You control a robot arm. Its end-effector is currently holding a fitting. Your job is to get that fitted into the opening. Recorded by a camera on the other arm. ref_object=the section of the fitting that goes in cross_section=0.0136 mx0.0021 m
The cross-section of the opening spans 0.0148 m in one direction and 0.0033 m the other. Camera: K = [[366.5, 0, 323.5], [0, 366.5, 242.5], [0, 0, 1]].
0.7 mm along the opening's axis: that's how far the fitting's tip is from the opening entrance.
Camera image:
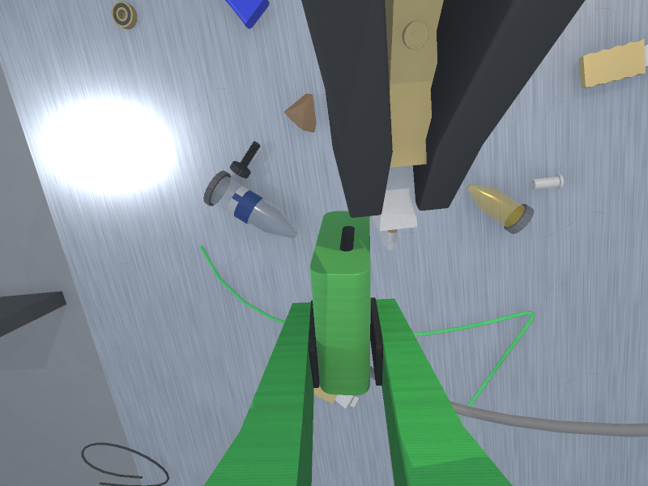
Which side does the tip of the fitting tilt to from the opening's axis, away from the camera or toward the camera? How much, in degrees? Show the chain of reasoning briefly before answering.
If it were straight, the fitting would be seen about 64° from end-on
It's seen about 59° from end-on
Its tail end leans 64 - 59 = 5° toward the camera, so its tip points away from the camera
=> Away, 5 degrees

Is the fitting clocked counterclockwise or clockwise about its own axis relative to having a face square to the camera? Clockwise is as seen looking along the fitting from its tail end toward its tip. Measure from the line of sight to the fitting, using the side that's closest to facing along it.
Counterclockwise

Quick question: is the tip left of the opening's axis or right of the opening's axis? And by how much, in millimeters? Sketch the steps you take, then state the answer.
Tip at [384, 236], opening at [347, 237]
Gap along the axis ≈ 0.7 mm
Pushed straight in, it lands at [384, 239]
Its miss has a component of 36.7 px right
Scale that way ≈ 3.99 px/mm
Offset = 36.7 / 3.99 = 9.2 mm
=> Right, 9.2 mm

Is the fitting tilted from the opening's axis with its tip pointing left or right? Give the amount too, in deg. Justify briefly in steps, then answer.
Tip at [384, 236]
30 mm back along its center line: [390, 111]
If it were straight, that would be at [387, 109]
The difference has a component of 2.4 px right
At about 4.86 px/mm, that's 2.4 / 4.86 = 0.5 mm
Its tail end leans asin(0.5 / 30) = 1° that way, so its tip points left
=> Left, 1 degree

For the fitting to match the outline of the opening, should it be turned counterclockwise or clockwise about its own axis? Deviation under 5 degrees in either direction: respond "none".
Clockwise
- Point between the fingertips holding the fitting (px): [386, 175]
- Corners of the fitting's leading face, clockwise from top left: [374, 225], [381, 224], [396, 249], [387, 250]
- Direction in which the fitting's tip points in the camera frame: [0.05, 0.85, 0.53]
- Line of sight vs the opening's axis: 64 degrees
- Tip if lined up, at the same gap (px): [347, 235]
